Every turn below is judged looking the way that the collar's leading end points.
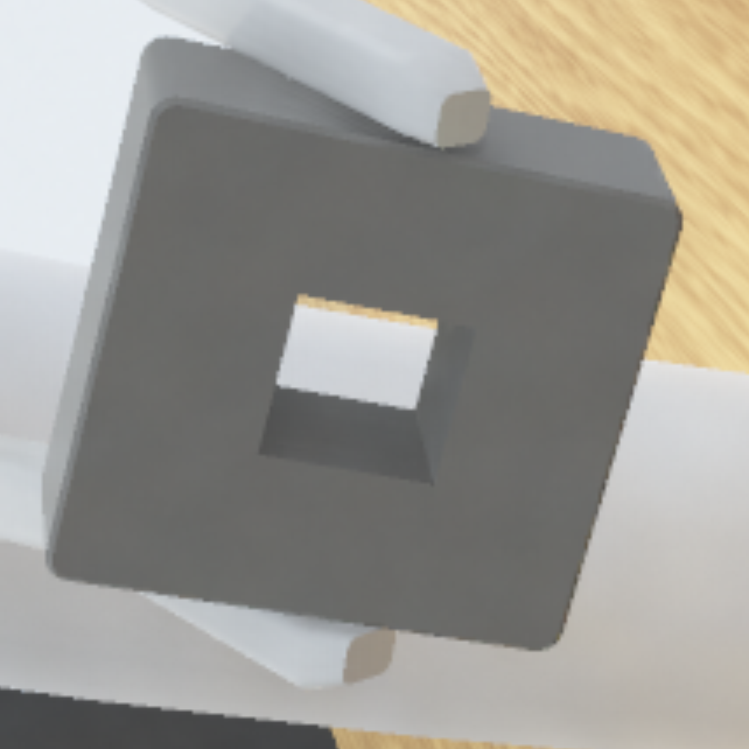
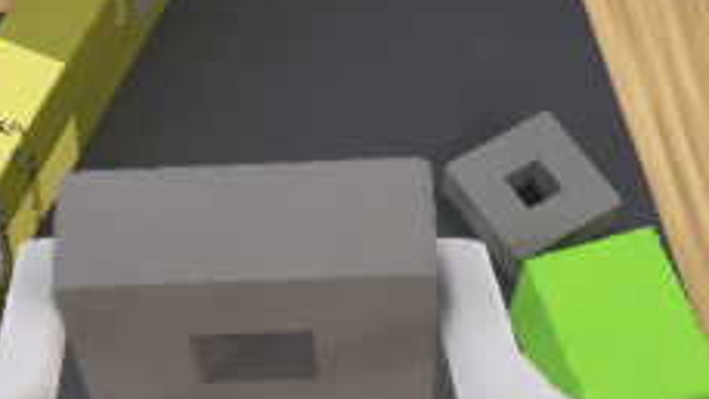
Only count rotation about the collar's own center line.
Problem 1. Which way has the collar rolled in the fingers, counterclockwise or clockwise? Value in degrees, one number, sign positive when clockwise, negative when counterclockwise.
-4.8
